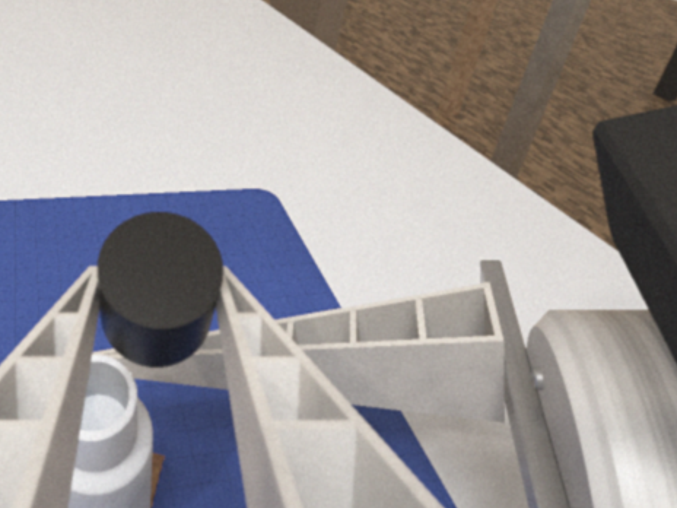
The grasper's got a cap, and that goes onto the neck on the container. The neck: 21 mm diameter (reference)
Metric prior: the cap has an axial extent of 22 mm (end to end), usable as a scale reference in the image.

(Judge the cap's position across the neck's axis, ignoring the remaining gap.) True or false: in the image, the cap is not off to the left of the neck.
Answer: True

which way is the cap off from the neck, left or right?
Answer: right

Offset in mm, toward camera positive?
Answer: -4.0 mm

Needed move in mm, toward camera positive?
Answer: 4.0 mm

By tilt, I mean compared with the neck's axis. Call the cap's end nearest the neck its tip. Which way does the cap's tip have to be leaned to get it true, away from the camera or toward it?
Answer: Toward
